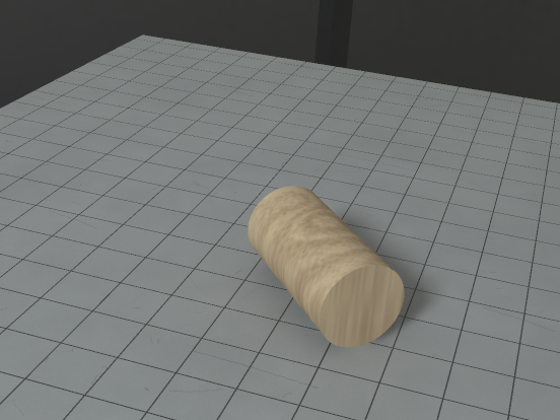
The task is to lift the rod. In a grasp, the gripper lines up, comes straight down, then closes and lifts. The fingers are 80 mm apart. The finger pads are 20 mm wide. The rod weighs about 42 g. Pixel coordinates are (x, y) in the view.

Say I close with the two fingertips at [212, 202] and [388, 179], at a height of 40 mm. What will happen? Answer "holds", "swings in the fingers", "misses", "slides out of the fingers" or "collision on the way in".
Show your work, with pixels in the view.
Way in: clear.
Between the pads: nothing. They close 4 mm short of it.
Answer: misses
